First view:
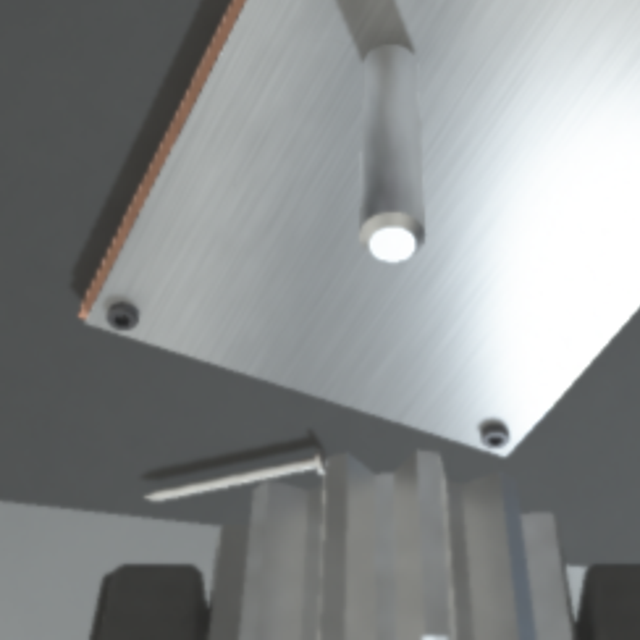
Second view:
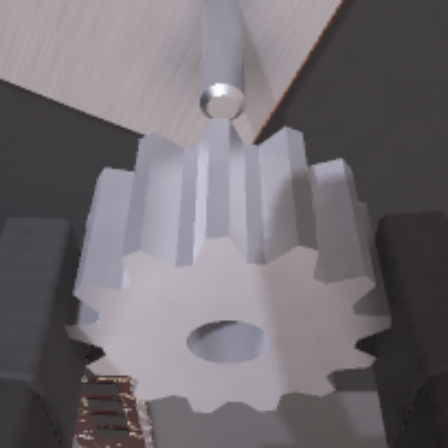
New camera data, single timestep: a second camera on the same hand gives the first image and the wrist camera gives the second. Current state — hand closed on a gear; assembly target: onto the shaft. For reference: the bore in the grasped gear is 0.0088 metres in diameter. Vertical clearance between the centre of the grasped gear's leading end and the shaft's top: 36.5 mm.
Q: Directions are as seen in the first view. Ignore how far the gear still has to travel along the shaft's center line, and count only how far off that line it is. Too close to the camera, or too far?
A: Too far.
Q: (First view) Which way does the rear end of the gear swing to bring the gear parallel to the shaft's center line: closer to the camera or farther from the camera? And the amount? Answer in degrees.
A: farther, 2°
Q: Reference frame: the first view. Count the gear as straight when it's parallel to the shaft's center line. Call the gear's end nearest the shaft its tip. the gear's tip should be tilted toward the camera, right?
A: yes
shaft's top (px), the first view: (392, 244)
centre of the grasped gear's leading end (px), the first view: (390, 563)
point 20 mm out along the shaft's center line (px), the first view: (393, 377)
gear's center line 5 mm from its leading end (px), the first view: (390, 613)
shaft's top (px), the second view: (222, 107)
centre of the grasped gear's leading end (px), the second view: (227, 227)
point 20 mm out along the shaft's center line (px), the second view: (223, 184)
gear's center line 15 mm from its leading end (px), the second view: (228, 327)
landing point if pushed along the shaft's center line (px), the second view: (225, 71)
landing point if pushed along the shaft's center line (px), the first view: (388, 287)
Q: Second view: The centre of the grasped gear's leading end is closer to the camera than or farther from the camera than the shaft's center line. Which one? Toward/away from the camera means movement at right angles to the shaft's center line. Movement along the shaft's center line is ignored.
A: closer
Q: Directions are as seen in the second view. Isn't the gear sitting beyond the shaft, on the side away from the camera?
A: No
